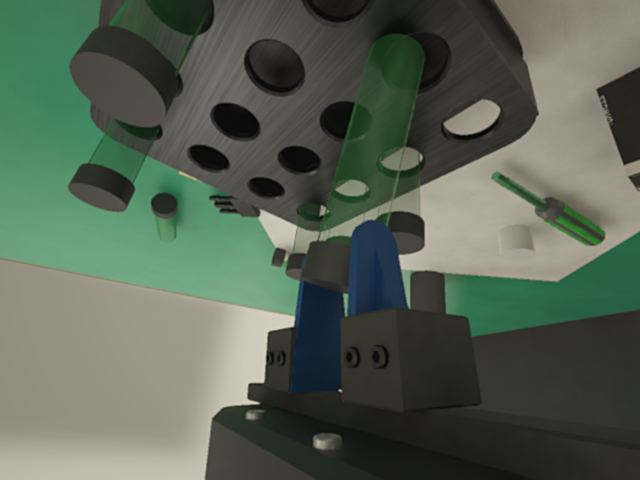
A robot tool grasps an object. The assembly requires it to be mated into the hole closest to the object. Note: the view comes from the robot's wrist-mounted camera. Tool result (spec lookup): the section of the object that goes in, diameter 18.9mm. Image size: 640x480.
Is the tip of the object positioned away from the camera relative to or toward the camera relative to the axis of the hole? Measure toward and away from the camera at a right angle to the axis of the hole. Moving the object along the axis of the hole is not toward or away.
Toward
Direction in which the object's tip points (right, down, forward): [0.26, -0.94, 0.23]
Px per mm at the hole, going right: 2.9
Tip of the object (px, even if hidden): (396, 56)
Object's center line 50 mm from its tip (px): (363, 187)
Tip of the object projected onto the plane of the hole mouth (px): (396, 52)
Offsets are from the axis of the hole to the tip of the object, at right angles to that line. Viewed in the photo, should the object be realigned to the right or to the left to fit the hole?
Right
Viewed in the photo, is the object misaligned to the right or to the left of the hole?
Left
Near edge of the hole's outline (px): (417, 35)
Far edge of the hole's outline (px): (414, 92)
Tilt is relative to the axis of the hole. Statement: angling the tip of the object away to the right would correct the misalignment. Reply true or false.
false
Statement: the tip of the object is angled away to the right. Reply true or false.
true
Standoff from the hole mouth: 2.2 mm
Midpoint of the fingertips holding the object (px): (344, 237)
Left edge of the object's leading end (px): (372, 56)
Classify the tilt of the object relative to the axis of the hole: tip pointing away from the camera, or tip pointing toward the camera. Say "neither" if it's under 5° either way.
Toward
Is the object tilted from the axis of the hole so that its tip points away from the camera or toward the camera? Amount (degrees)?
Toward, 10°
